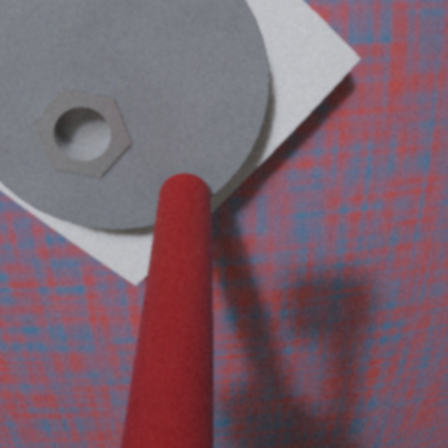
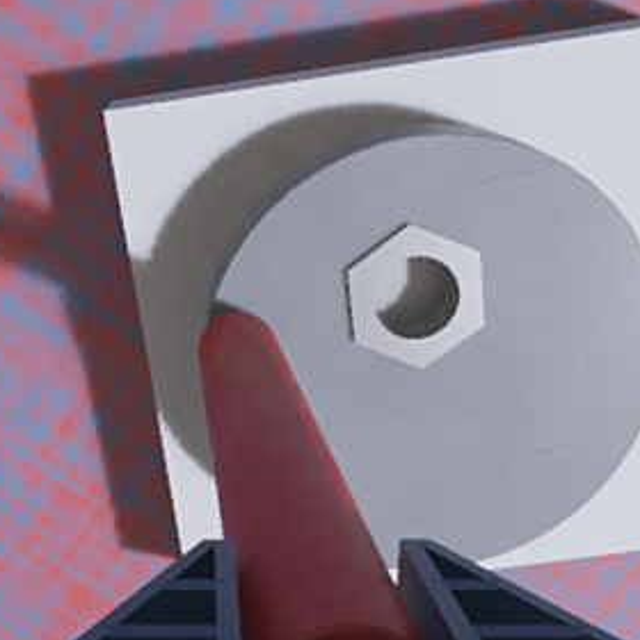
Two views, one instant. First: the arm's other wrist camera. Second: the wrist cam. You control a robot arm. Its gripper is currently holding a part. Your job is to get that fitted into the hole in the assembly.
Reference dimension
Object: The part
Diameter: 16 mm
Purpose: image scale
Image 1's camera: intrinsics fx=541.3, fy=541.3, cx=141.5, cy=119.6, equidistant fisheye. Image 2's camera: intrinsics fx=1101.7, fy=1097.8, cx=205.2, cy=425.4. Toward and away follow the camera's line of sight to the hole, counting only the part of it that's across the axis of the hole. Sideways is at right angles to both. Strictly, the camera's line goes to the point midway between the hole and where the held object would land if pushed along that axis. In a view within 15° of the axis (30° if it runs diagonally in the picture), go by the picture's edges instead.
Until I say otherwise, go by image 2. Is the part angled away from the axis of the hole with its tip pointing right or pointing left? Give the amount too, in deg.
Left, 3.9 deg

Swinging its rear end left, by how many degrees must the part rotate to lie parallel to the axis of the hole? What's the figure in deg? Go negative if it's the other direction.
3.9

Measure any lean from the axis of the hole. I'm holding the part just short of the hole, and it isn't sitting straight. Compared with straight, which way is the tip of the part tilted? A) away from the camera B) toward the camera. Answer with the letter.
A

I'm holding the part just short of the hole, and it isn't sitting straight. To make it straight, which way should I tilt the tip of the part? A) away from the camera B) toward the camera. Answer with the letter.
B

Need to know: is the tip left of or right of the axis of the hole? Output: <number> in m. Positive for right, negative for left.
-0.036
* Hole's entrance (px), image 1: (82, 134)
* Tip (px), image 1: (184, 196)
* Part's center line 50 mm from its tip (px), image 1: (178, 303)
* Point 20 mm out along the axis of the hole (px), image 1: (73, 161)
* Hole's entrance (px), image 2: (416, 298)
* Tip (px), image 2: (237, 351)
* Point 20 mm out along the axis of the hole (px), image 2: (436, 327)
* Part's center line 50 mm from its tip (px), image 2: (258, 420)
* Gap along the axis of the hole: 0.002 m
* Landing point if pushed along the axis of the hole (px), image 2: (237, 348)
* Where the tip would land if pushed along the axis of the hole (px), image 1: (184, 193)

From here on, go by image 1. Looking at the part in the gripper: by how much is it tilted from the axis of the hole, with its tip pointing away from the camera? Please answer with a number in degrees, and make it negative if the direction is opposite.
-2.2

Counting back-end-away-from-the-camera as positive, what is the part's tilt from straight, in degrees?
2.2 degrees
